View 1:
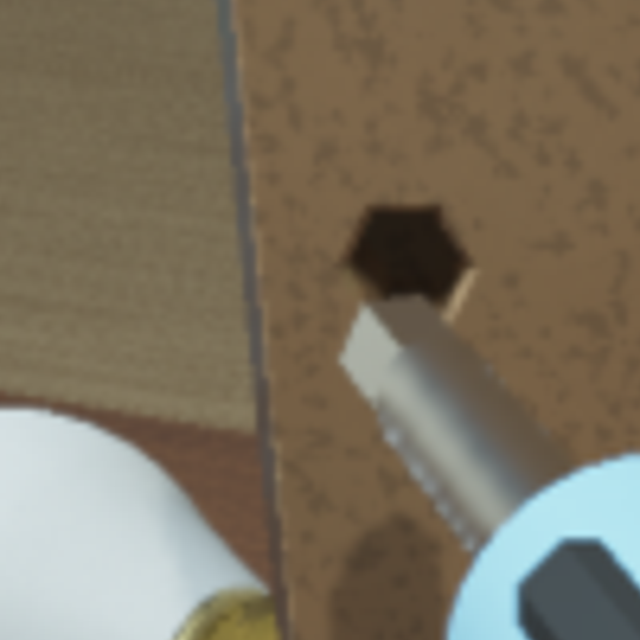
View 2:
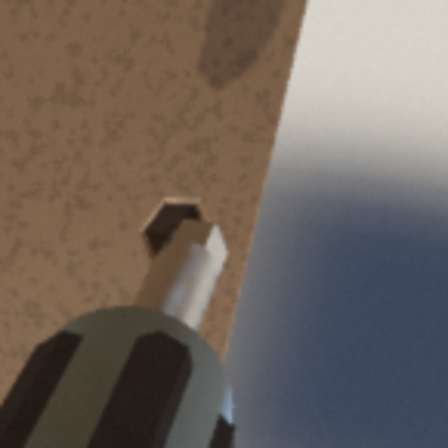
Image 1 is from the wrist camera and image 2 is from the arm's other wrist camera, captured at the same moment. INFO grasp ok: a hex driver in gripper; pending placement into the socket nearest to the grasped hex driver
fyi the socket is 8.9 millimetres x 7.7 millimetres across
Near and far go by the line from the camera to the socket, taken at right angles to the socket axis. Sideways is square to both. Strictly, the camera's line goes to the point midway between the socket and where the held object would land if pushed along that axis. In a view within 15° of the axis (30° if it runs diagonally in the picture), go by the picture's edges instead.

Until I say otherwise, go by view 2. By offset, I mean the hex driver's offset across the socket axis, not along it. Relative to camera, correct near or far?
Far
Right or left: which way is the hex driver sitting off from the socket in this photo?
right
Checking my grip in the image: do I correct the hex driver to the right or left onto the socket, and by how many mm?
Left, 1 mm
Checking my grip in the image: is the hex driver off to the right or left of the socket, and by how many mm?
Right, 1 mm
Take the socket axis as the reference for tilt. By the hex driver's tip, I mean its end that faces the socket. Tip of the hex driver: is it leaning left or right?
Right.
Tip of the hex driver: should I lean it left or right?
Left.
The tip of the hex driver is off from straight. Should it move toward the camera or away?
toward
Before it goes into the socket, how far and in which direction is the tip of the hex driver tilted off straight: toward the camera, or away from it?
13° away from the camera
